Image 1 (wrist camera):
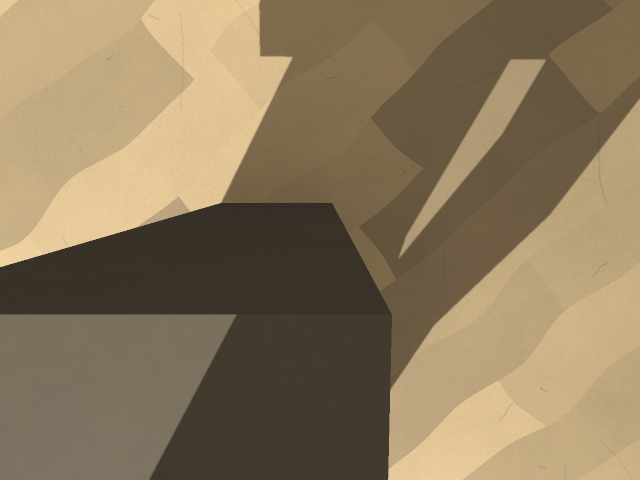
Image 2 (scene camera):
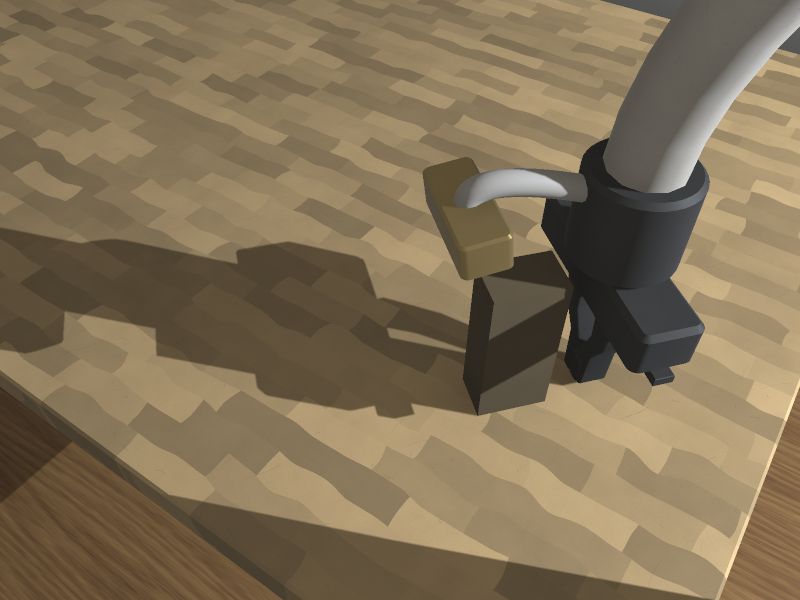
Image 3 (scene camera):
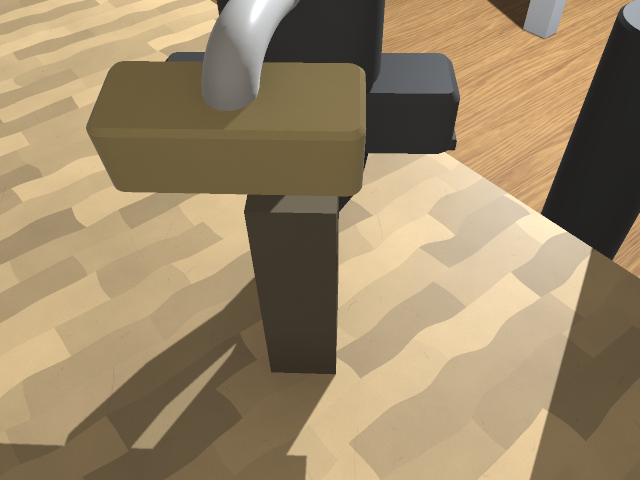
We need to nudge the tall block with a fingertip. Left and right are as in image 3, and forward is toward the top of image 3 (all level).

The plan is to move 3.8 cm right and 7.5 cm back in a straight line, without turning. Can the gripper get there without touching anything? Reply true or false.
false
